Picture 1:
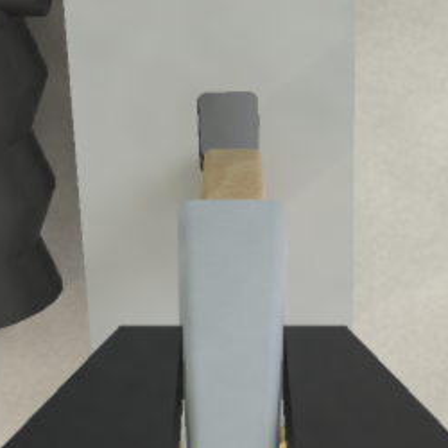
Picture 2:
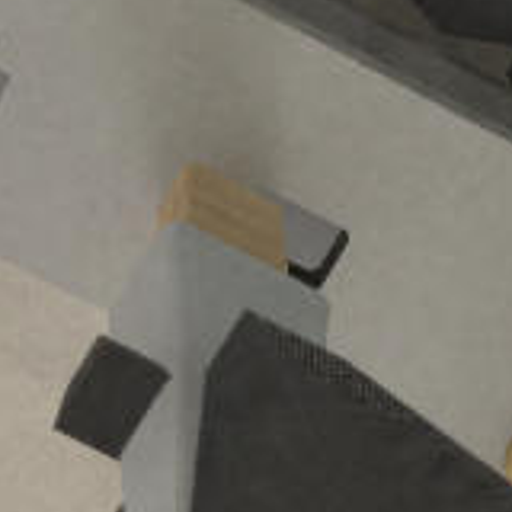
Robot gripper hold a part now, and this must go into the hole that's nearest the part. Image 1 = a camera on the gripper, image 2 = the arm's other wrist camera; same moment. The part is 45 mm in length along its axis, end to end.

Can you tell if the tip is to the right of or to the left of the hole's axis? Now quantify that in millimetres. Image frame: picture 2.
Left, 5.0 mm

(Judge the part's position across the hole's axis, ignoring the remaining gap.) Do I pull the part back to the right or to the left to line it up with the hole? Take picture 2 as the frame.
right

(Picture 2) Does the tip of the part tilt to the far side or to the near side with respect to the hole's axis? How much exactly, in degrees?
Near side, 1 degree

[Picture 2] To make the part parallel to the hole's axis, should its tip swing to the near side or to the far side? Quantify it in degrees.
Far side, 1 degree

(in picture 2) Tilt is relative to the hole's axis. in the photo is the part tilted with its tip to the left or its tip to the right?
left

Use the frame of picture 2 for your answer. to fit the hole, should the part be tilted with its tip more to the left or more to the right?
right

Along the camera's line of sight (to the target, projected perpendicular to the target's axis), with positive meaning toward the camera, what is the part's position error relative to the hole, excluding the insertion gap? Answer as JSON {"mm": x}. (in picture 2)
{"mm": 2.2}

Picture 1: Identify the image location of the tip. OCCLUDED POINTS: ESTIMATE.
(232, 187)

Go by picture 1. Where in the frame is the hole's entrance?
(228, 133)

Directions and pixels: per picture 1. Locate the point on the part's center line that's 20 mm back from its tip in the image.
(232, 293)

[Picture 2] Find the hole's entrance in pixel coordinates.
(285, 239)

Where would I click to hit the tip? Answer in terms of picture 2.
(219, 211)

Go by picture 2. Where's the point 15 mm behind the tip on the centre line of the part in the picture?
(218, 306)

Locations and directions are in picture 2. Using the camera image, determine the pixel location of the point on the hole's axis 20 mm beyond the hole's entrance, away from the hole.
(288, 372)

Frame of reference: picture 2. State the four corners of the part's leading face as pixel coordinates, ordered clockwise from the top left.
(191, 158), (282, 206), (247, 262), (156, 215)

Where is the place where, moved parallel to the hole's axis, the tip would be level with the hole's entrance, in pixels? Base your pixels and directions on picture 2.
(219, 209)

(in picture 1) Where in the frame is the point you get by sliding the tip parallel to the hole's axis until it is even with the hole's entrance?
(232, 185)
